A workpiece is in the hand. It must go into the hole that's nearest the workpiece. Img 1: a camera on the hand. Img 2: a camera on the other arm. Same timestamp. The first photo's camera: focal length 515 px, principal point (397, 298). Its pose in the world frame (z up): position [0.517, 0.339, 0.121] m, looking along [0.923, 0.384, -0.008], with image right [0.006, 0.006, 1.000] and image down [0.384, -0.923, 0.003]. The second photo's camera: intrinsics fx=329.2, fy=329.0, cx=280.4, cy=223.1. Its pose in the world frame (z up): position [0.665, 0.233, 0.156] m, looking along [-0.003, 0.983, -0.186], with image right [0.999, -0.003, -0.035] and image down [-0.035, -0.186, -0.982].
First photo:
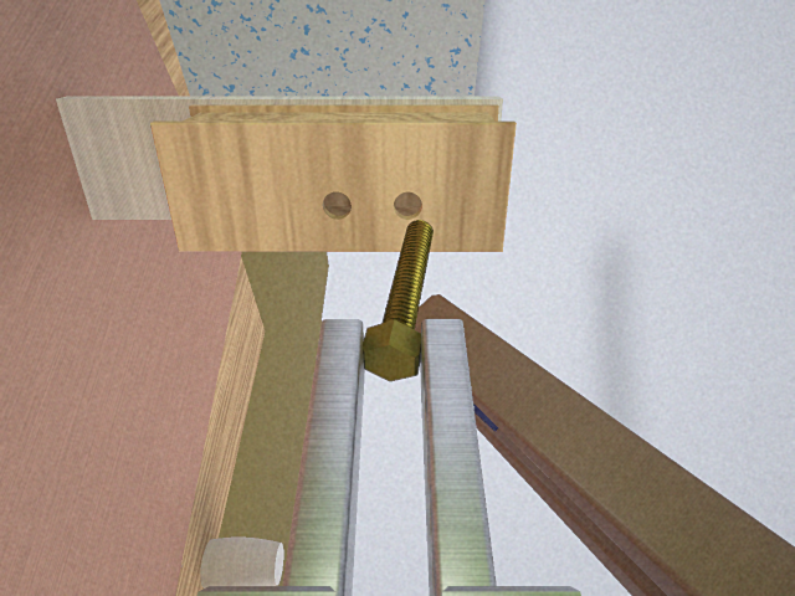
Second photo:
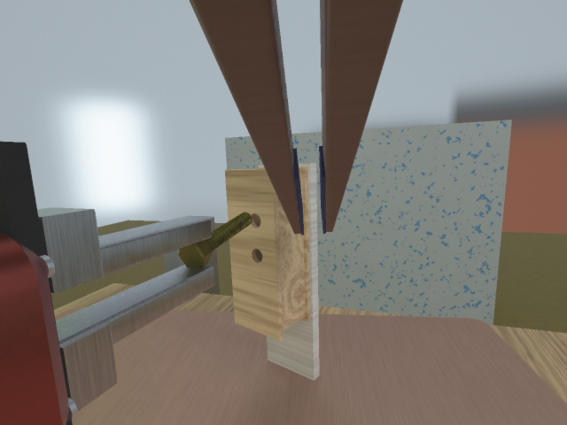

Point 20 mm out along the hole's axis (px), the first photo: (408, 230)
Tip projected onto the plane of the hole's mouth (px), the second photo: (259, 215)
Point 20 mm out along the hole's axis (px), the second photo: (230, 226)
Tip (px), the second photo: (246, 218)
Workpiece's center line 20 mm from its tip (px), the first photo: (409, 275)
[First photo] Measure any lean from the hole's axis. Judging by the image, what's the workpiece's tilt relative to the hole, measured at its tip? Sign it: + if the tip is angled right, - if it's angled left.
9.9°
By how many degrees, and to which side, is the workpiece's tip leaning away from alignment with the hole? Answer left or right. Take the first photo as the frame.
9.9 degrees, right
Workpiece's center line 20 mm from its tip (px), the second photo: (227, 231)
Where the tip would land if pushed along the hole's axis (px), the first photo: (419, 217)
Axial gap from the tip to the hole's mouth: 10.9 mm
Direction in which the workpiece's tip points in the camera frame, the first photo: [0.16, -0.68, 0.72]
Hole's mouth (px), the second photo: (255, 220)
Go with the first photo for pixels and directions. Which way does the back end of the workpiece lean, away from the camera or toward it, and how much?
Away from the camera, 13.8 degrees.
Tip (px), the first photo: (420, 230)
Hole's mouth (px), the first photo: (407, 205)
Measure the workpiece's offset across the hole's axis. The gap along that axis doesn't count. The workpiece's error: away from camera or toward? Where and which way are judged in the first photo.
Away from the camera.
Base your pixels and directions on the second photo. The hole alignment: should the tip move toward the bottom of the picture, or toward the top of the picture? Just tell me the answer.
Down
